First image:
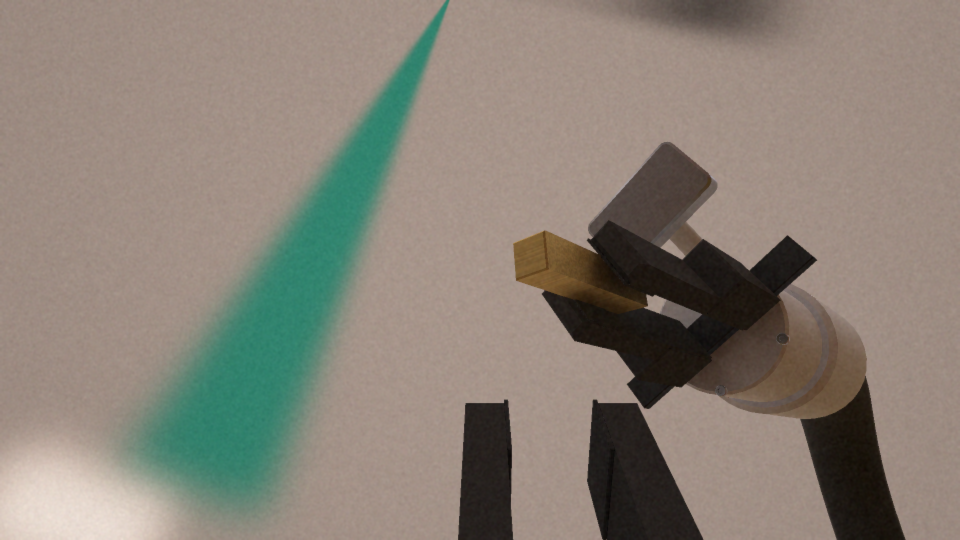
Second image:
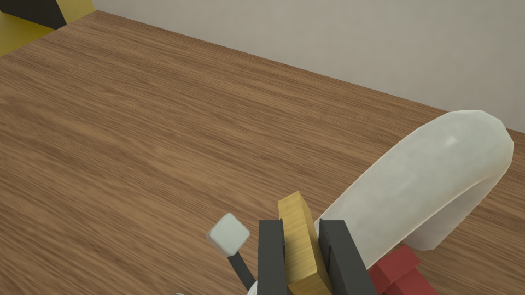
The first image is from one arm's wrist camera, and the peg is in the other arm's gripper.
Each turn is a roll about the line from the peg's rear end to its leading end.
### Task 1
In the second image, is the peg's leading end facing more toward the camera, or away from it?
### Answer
away

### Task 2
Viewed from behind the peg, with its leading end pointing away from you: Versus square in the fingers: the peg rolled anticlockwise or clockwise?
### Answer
anticlockwise
